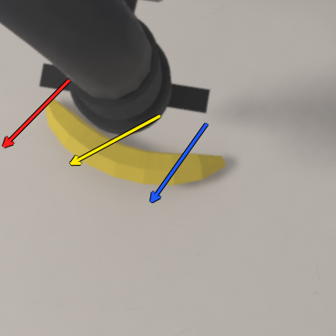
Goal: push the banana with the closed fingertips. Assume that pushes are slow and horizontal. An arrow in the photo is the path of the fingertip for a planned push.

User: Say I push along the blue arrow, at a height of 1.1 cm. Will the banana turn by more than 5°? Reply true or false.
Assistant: true
